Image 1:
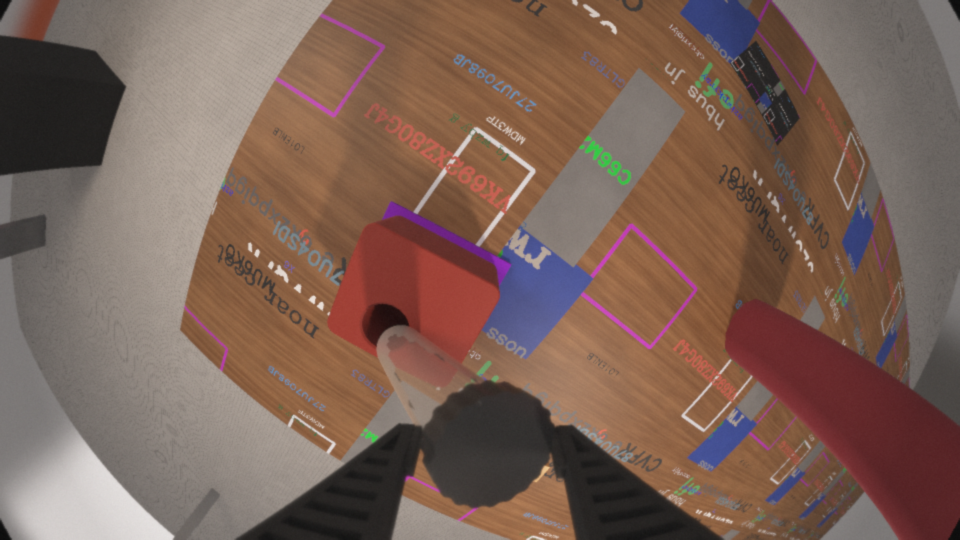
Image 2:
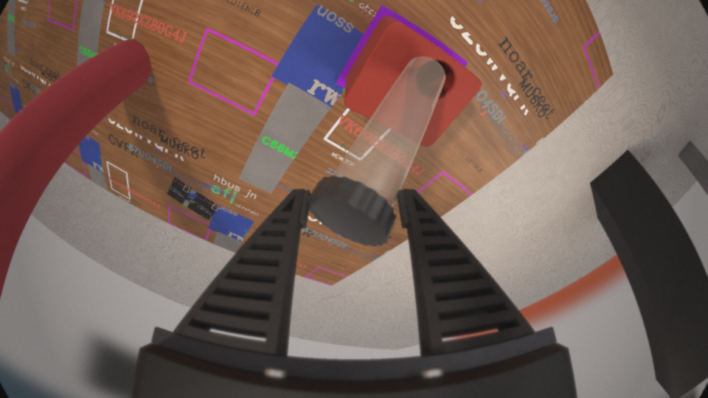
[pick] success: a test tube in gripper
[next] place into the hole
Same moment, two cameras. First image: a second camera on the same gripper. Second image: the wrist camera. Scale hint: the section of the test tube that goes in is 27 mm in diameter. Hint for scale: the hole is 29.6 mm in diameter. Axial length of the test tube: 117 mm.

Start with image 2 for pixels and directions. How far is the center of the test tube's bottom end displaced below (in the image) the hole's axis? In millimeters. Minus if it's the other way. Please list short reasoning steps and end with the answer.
Tip at (425, 73), hole at (435, 80)
Gap along the axis ≈ 10.8 mm
Pushed straight in, it lands at (422, 69)
Its miss has a component of 9.4 px up in the image
Scale that way ≈ 1.29 px/mm
Offset = 9.4 / 1.29 = 7.3 mm
=> -7.3
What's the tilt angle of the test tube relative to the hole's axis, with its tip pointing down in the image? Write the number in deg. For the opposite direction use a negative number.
-12
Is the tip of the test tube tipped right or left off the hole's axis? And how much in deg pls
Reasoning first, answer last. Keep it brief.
Tip at (425, 73)
50 mm back along its center line: (403, 115)
If it were straight, that would be at (449, 105)
The difference has a component of 40.4 px left
At about 1.87 px/mm, that's 40.4 / 1.87 = 21.6 mm
Its rear end leans asin(21.6 / 50) = 26° that way, so its tip points right
=> 26° right
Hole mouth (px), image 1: (384, 328)
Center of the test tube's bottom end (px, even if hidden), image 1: (400, 348)
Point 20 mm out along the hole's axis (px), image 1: (374, 343)
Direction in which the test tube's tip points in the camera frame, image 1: [-0.41, -0.01, 0.91]
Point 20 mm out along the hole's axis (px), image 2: (444, 90)
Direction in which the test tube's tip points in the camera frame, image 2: [0.43, -0.78, 0.45]
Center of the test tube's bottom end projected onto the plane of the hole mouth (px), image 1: (404, 340)
